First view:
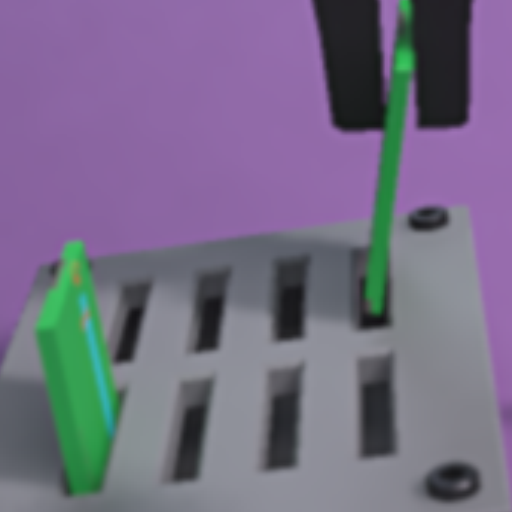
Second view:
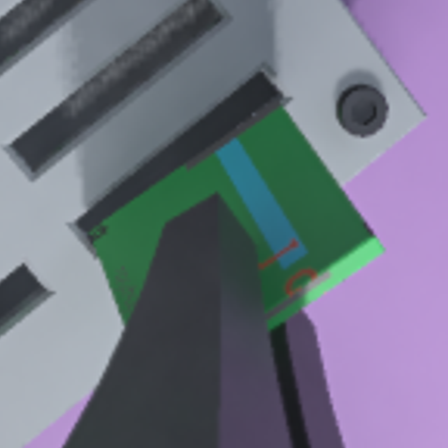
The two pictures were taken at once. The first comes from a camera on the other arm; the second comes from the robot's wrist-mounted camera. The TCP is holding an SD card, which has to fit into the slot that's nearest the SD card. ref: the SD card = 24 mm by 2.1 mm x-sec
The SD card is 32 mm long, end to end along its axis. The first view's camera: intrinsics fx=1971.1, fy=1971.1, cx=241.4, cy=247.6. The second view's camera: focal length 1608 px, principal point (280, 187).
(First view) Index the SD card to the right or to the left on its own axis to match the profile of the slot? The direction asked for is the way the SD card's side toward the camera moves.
Right
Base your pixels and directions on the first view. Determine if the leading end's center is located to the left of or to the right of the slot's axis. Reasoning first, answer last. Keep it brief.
Leading end at (375, 268), slot at (370, 285)
Gap along the axis ≈ 2.3 mm
Pushed straight in, it lands at (378, 284)
Its miss has a component of 7.7 px to the right
Scale that way ≈ 7.91 px/mm
Offset = 7.7 / 7.91 = 1.0 mm
Final answer: Right
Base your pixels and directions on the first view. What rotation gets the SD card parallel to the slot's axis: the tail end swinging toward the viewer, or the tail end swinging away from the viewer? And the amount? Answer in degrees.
6° away
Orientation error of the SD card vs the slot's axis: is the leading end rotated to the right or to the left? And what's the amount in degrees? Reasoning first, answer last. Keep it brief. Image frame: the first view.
Leading end at (375, 268)
30 mm back along its center line: (403, 46)
If it were straight, that would be at (339, 41)
The difference has a component of 62.2 px to the right
At about 8.36 px/mm, that's 62.2 / 8.36 = 7.4 mm
Its tail end leans asin(7.4 / 30) = 14° that way, so its leading end points to the left
Final answer: 14° left
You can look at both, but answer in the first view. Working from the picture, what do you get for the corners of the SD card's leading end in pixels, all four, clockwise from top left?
(371, 225), (387, 227), (380, 315), (363, 312)
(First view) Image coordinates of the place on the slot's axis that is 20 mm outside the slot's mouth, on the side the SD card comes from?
(346, 137)
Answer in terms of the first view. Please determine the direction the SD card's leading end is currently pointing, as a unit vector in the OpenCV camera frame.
[-0.08, 0.89, 0.46]
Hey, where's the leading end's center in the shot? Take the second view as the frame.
(188, 171)
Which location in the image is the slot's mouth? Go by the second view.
(180, 160)
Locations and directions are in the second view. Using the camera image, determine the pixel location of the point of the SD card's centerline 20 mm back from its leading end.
(234, 259)
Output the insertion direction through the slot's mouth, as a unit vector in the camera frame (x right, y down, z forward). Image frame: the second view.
[-0.19, -0.18, 0.97]
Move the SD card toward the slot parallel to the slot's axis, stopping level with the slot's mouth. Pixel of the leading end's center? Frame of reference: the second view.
(185, 167)
